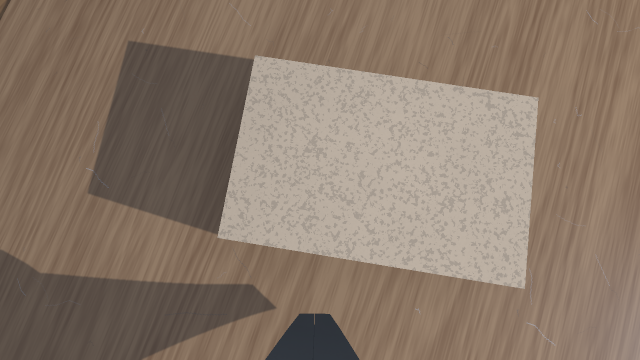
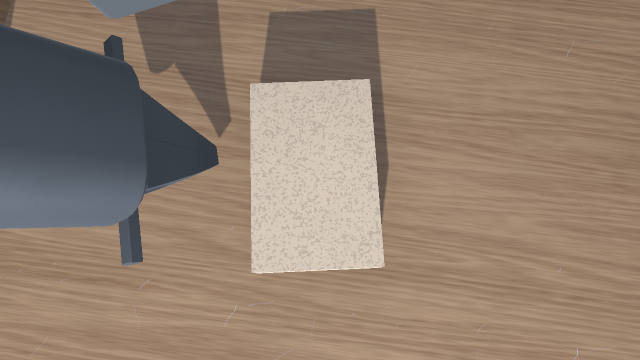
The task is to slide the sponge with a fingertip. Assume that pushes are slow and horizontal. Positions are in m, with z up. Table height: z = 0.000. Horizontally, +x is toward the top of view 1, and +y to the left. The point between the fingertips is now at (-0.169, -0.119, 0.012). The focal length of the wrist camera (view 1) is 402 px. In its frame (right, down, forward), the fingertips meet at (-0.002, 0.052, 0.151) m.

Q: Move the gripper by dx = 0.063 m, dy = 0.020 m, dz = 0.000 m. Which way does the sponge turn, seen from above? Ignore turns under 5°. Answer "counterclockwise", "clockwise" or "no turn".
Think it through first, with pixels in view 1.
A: The push goes from (314, 319) to (264, 156).
In view 1, it goes mostly up.
The center of mass is at (377, 173).
The push's line passes left of the center of mass.
Pushing up, left of the center of mass, turns it clockwise.
Answer: clockwise

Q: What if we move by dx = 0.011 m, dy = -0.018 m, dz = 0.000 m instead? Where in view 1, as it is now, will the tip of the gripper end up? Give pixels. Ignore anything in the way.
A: (361, 289)

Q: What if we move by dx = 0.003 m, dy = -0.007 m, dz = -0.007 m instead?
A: (334, 308)

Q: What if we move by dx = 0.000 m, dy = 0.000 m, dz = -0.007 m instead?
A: (315, 316)

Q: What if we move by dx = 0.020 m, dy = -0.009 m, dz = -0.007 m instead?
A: (338, 264)
